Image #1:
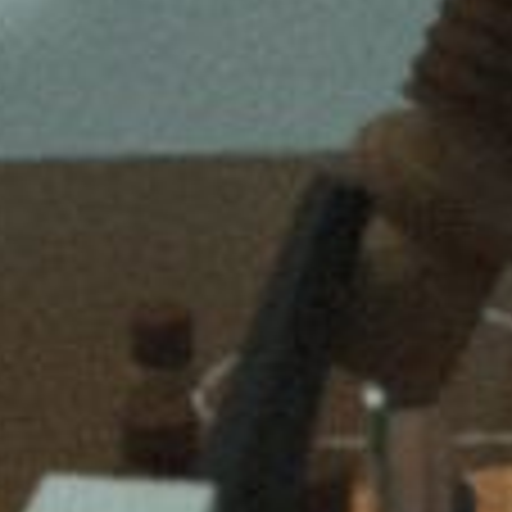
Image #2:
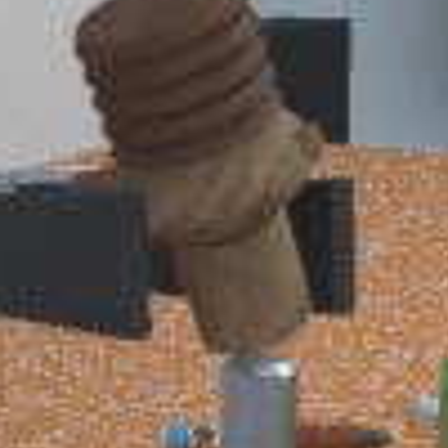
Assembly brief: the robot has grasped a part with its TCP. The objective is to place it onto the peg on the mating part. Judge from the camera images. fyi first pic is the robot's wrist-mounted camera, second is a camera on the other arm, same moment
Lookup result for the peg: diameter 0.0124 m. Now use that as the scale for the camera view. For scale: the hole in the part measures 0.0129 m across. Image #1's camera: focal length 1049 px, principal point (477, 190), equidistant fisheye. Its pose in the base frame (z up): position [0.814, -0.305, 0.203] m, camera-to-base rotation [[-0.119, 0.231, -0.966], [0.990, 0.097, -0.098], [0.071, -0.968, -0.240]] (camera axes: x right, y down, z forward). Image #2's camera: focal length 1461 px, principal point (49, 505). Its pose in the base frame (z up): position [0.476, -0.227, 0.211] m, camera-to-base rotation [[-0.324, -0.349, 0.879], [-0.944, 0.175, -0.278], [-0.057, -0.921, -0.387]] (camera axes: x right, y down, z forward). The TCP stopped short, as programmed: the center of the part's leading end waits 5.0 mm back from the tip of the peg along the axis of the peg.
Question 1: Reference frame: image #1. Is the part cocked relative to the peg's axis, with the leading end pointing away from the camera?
no

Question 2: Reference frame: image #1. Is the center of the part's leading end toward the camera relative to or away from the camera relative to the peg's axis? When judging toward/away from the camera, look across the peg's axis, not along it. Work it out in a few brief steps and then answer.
Image #1: leading end at (383, 364), peg at (404, 381)
Image #2: leading end at (256, 323), peg at (259, 360)
Let g be the gap along the axis, d the offset away from image #1's camera, and s the offset to the right in image #1
s ≈ -2.8 mm
In image #1 it looks 2.3 mm out along the axis: 0.88 g + 0.48 d + 0.01 s = 2.3
In image #2 it looks 5.9 mm out along the axis: 0.98 g - 0.15 d - 0.12 s = 5.9
Solving: g = 5.0 mm, d = -4.3 mm
Answer: toward

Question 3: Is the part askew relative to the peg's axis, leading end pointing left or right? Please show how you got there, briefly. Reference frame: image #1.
Leading end at (383, 364)
30 mm back along its center line: (473, 167)
If it were straight, that would be at (373, 154)
The difference has a component of 101.1 px right
At about 7.75 px/mm, that's 101.1 / 7.75 = 13.0 mm
Its tail end leans asin(13.0 / 30) = 26° that way, so its leading end points left
Answer: left

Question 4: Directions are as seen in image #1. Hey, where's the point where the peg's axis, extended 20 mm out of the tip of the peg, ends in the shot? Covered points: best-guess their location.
(398, 251)

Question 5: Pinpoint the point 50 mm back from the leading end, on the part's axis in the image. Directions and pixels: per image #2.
(165, 33)

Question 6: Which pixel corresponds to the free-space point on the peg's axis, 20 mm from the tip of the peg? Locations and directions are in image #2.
(262, 233)

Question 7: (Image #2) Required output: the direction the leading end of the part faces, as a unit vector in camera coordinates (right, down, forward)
[0.34, 0.76, 0.55]

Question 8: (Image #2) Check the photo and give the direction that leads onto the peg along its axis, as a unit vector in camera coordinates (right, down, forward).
[0.02, 0.96, 0.29]

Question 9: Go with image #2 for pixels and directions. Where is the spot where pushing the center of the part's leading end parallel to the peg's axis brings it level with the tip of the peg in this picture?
(256, 354)

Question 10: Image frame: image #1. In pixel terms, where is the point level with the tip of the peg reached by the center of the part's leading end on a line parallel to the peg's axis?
(384, 396)

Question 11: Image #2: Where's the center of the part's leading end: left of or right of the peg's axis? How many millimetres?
left, 0.5 mm
